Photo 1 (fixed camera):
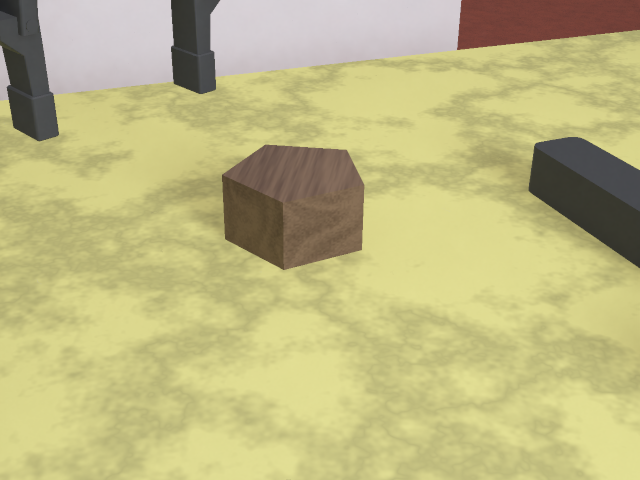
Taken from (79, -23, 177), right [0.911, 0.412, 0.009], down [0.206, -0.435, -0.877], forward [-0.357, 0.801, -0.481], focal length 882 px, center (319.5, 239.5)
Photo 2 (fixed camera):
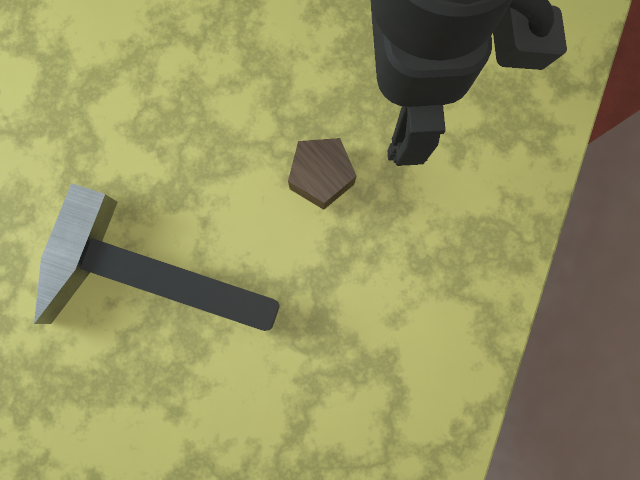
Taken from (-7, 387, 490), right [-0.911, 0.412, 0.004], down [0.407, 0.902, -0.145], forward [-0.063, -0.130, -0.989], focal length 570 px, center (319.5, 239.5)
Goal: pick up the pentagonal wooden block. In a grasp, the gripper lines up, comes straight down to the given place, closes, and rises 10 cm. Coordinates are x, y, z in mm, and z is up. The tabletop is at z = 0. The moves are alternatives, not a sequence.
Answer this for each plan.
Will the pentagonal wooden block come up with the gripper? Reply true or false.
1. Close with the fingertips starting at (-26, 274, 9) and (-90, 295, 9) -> true
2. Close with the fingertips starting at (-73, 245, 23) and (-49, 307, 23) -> true
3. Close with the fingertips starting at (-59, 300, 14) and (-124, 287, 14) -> false
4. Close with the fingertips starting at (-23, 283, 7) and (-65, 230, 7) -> true
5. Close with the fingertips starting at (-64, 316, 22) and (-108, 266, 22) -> false
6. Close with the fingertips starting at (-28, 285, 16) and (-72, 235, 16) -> true
